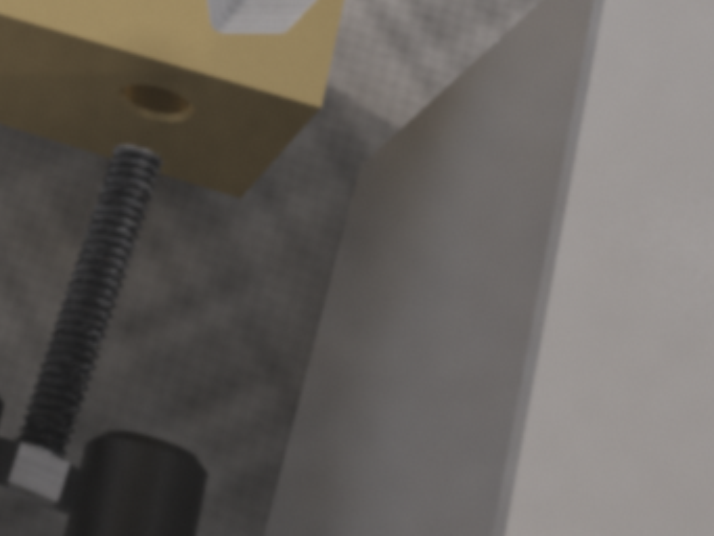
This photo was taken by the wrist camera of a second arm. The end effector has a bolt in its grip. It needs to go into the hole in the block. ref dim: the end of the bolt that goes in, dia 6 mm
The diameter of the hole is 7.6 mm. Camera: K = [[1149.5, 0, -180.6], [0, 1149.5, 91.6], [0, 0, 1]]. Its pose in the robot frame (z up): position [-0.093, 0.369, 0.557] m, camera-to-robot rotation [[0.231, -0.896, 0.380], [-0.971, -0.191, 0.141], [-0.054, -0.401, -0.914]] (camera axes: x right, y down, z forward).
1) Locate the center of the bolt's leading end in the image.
(139, 153)

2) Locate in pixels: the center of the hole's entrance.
(154, 103)

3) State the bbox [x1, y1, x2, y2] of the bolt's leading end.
[115, 142, 163, 164]

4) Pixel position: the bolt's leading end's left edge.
(115, 146)

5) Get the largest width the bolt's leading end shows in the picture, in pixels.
50

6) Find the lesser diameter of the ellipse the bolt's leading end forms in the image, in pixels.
17

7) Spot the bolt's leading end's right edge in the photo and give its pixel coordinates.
(163, 161)

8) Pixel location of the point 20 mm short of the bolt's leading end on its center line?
(86, 311)

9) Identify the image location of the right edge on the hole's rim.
(186, 112)

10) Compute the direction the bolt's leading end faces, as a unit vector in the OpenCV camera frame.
[0.38, -0.88, 0.29]

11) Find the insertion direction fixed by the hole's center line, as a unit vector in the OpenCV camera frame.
[0.34, -0.87, 0.36]

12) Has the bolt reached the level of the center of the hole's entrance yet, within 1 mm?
No

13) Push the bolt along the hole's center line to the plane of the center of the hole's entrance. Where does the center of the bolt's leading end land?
(150, 113)

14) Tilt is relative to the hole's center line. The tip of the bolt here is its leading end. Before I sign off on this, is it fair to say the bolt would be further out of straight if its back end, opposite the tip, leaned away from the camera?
Yes

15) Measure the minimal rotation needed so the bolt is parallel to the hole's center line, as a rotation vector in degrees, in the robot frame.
[0, 4, 3]

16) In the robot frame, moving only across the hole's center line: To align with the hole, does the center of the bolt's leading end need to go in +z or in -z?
+z

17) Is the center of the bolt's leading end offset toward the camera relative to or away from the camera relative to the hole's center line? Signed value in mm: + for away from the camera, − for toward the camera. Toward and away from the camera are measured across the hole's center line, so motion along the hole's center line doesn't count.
2.9

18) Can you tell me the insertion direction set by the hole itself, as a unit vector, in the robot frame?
[0.99, -0.12, 0.00]

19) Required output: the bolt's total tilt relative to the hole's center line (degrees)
4
